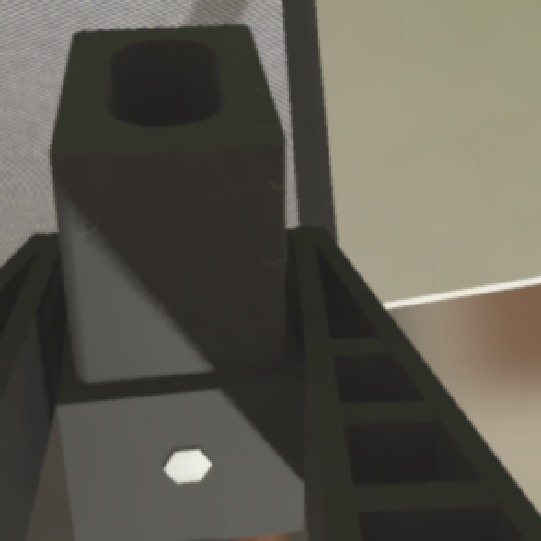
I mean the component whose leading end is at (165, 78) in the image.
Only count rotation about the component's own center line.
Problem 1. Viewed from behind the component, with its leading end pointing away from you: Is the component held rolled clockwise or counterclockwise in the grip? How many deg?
6° clockwise
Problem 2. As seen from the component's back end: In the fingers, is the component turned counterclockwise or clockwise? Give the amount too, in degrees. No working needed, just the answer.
6° clockwise
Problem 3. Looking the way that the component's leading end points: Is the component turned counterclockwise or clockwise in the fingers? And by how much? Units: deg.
6° clockwise
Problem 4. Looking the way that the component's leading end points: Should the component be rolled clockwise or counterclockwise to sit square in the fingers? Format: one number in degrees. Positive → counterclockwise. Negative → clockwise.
+6
